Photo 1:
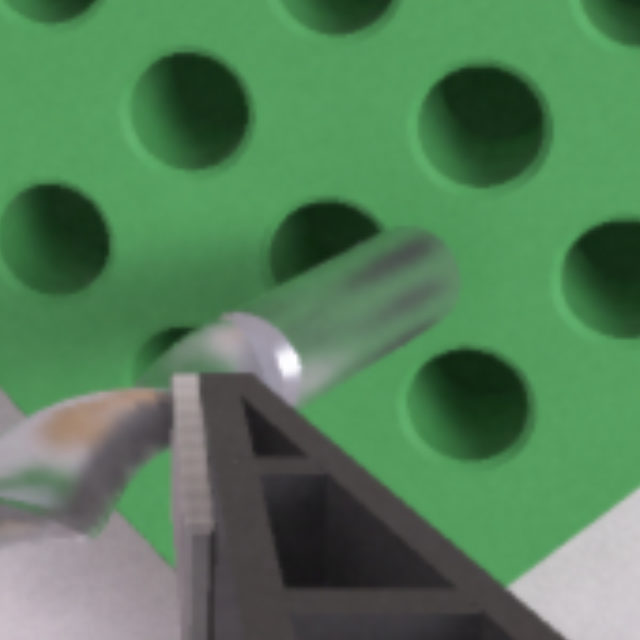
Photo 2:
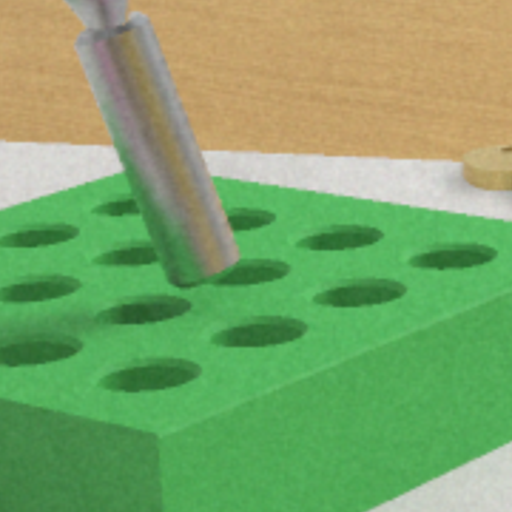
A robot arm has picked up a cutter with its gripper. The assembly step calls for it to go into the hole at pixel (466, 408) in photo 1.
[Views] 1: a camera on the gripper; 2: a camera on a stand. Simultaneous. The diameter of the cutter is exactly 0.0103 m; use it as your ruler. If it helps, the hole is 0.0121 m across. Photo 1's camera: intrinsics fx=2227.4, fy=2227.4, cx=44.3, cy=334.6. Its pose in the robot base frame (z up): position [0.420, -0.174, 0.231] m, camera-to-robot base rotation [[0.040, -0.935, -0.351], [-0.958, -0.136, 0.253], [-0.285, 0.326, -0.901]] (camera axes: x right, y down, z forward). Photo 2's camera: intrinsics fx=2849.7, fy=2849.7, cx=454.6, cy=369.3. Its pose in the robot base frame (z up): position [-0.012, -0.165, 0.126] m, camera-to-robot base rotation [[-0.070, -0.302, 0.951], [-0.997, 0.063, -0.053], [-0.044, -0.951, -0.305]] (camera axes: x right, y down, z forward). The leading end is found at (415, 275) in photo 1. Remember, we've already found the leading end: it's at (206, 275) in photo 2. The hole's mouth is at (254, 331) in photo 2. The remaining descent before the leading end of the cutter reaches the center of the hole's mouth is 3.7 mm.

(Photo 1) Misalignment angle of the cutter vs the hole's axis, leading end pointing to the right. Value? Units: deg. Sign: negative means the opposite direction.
16
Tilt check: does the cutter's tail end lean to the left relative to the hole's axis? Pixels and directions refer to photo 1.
Yes
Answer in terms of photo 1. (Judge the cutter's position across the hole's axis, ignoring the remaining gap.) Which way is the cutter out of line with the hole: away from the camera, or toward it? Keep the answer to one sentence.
It is out of line toward the camera.
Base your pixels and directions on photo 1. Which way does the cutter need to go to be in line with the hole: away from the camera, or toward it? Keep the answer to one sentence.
It needs to go away from the camera.
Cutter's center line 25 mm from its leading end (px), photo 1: (296, 342)
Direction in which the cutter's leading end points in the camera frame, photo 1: [0.55, -0.26, 0.80]
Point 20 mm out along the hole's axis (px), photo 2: (244, 178)
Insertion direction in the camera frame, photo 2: [0.04, 0.95, 0.31]
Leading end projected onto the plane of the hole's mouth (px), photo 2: (208, 302)
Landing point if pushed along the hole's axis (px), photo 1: (420, 263)
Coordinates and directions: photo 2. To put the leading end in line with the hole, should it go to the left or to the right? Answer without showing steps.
Right
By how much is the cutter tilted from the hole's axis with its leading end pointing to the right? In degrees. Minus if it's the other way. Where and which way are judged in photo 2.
17
